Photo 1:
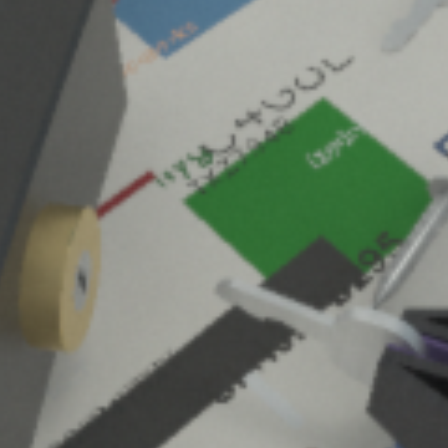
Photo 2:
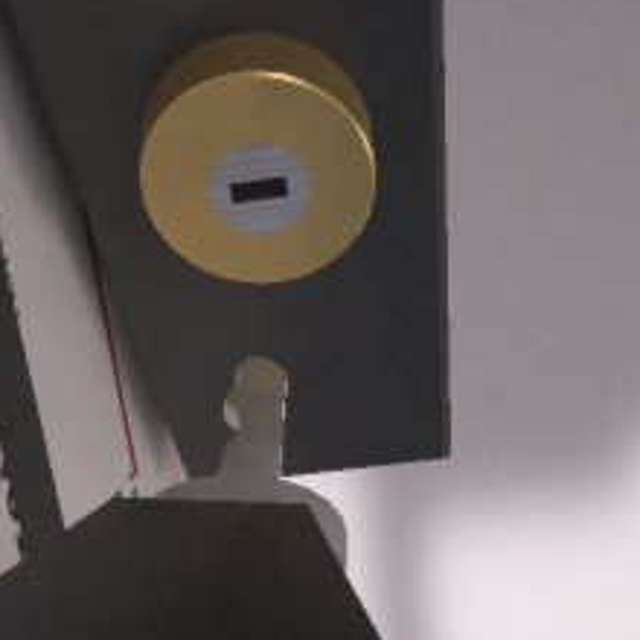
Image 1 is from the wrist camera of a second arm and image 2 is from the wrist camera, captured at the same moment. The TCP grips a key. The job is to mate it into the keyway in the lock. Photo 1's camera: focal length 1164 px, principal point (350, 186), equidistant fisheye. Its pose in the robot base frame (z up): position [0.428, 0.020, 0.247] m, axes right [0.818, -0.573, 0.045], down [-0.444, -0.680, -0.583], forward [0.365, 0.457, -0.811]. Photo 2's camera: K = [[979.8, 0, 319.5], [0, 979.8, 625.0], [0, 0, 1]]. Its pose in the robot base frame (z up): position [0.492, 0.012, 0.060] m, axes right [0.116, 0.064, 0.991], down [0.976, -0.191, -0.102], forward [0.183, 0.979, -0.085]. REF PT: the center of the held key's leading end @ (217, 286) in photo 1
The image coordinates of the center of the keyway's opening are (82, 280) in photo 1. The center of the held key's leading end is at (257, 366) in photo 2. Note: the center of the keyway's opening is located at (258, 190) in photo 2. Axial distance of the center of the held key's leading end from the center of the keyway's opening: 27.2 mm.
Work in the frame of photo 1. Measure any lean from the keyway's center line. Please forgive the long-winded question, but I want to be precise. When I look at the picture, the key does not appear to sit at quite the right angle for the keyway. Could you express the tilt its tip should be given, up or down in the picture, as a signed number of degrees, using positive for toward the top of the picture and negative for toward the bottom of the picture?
-14°

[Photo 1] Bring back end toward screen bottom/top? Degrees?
Toward screen top, 14°

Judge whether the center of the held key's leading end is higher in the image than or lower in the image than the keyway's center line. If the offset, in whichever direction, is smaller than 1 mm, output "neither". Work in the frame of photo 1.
Higher

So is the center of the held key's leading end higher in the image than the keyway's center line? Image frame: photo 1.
Yes

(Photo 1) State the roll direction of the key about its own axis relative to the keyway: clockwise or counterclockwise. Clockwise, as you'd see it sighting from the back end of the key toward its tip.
Clockwise

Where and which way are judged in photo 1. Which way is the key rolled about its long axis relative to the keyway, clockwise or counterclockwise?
Clockwise

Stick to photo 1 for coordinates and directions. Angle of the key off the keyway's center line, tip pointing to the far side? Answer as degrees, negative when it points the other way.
+7

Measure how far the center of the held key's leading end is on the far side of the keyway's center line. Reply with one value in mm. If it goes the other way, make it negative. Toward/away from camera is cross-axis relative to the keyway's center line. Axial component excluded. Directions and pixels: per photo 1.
+2.7

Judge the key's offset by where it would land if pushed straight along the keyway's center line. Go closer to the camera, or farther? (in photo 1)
Closer.
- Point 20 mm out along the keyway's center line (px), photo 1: (178, 294)
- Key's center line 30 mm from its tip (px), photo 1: (355, 342)
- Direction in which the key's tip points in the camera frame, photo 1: [-0.92, -0.35, 0.18]
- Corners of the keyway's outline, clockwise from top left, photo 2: (228, 183), (285, 175), (289, 196), (232, 204)
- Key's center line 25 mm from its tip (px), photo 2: (243, 494)
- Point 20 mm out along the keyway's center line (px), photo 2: (260, 298)
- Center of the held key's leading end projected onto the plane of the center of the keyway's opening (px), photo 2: (255, 215)
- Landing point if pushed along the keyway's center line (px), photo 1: (87, 269)

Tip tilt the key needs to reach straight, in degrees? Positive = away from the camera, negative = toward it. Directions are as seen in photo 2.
-16°

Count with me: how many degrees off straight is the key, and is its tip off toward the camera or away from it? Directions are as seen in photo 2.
16 degrees, away from the camera.

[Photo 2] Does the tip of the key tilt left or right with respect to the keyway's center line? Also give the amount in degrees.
Right, 3°

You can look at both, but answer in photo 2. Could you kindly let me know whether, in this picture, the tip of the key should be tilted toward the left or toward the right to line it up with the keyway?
The tip should be tilted toward the left.
